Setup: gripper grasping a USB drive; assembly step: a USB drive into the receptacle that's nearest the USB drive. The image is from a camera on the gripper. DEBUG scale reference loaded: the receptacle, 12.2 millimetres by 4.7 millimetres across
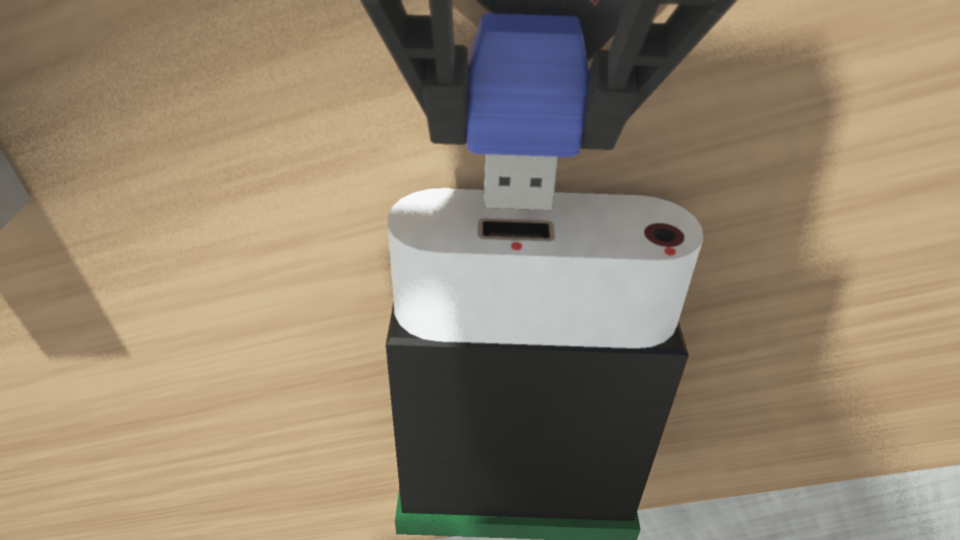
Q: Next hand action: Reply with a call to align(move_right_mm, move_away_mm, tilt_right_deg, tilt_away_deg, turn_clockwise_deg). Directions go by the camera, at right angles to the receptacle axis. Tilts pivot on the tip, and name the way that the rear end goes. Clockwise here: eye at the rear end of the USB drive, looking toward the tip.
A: align(0.0, 0.0, 0, 0, 0)
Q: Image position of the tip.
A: (517, 202)
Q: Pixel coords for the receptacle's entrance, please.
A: (516, 229)
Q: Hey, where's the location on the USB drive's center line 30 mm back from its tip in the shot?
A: (530, 32)
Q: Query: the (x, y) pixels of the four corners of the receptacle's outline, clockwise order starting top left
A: (482, 221), (548, 223), (550, 238), (482, 236)
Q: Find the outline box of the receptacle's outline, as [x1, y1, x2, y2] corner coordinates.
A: [482, 221, 550, 238]
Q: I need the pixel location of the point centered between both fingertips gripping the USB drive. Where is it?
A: (522, 127)
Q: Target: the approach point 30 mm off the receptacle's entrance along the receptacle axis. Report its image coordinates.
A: (527, 71)
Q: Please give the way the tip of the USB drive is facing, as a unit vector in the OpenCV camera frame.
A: [-0.02, 0.77, 0.64]
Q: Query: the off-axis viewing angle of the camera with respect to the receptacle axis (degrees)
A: 54°
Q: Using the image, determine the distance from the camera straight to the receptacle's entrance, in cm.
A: 12.0 cm
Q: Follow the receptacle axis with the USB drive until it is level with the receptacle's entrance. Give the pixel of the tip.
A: (515, 229)
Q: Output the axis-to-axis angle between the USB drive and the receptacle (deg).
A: 0°
